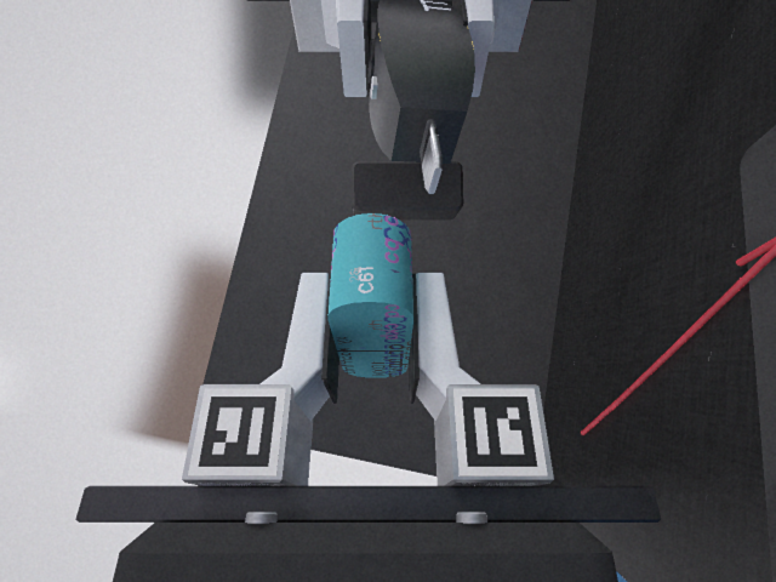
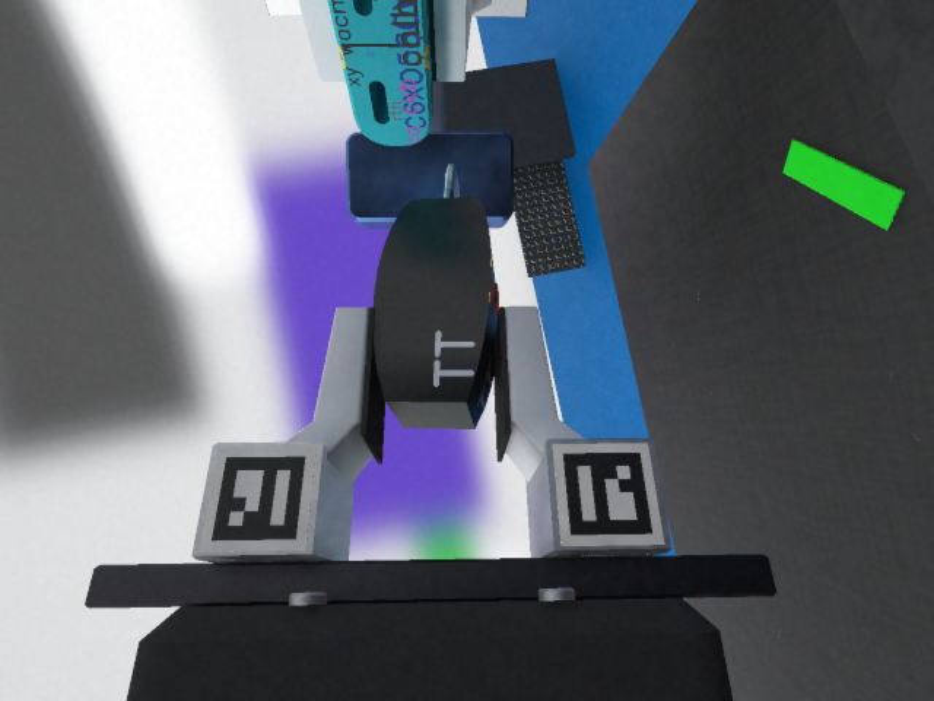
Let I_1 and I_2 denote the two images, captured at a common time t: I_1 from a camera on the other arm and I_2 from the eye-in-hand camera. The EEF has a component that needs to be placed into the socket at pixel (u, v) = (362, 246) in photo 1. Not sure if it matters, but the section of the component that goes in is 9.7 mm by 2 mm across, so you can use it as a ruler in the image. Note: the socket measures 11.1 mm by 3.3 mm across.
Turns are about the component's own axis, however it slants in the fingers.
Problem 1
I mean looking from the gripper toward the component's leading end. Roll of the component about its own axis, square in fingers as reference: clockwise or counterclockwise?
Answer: Counterclockwise

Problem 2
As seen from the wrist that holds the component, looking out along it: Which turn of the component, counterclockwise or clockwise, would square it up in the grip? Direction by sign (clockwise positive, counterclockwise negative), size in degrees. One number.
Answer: 7

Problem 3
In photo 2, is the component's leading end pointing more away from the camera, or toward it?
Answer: Away

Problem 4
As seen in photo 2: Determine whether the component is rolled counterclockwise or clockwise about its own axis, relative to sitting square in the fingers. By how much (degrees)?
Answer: Counterclockwise, 7°
